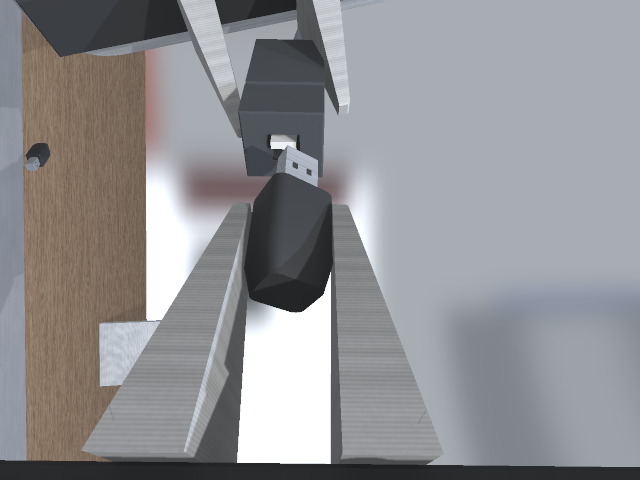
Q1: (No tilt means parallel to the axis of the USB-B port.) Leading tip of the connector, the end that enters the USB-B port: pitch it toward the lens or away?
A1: Away
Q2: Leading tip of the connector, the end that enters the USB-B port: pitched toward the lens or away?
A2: Toward the lens
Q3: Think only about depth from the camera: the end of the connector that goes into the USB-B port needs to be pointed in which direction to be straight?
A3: Away from the camera
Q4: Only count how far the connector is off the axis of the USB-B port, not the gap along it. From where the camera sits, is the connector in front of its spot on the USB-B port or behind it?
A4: in front
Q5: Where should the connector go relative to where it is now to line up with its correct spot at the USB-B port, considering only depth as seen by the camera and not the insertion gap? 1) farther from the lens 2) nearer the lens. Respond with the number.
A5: 1
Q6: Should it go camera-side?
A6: No.
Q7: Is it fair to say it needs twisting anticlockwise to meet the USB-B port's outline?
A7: Yes
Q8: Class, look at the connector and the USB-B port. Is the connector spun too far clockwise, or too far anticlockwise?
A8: clockwise
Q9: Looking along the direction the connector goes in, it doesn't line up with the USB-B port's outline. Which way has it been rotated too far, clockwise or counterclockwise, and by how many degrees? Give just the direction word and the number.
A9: clockwise 32
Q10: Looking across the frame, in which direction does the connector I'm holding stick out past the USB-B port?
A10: To the right.
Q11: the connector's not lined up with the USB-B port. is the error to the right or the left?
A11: to the right
